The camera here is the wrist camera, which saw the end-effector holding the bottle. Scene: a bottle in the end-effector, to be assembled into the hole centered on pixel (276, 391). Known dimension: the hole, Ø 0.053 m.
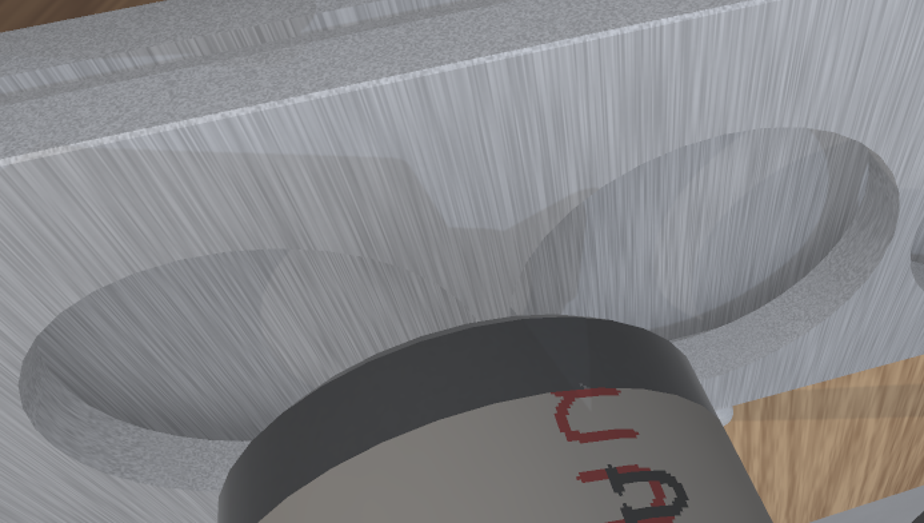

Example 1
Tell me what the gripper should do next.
Tilt the bottle's back end 4° left and 3° away from the camera, pivoting on its leading end. Move the bottle 21.3 mm left and 10.6 mm away from the camera. Then guide it straight in.
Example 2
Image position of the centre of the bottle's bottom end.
[474, 456]
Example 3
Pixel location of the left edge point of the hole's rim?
[31, 422]
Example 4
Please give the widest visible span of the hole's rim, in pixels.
468 px
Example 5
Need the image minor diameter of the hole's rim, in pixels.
239 px
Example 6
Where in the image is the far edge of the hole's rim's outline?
[298, 485]
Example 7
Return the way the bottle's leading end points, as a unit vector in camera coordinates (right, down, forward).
[-0.31, -0.68, 0.67]
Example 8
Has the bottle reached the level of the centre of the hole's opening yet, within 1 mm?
No
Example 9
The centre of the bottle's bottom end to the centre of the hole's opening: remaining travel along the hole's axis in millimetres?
17.8 mm
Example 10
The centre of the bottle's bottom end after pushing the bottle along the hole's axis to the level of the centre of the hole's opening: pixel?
[450, 320]
